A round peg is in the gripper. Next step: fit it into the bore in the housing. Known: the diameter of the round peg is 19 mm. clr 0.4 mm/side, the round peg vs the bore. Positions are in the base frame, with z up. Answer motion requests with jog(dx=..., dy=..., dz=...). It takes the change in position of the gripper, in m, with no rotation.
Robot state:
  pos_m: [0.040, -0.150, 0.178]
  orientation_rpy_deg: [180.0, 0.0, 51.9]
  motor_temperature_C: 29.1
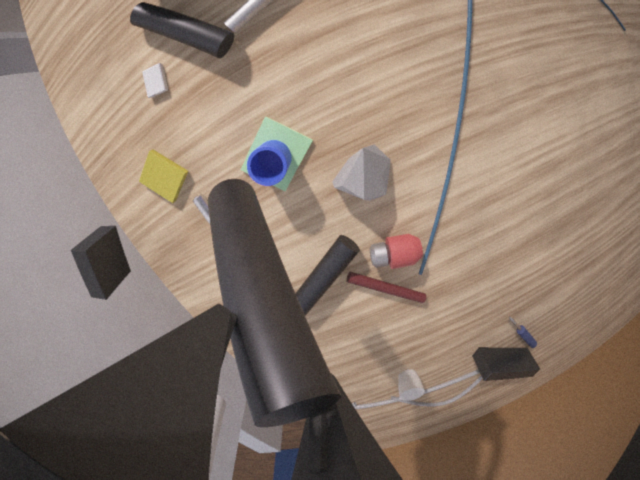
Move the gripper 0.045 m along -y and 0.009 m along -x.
jog(dx=-0.009, dy=-0.045, dz=0.000)
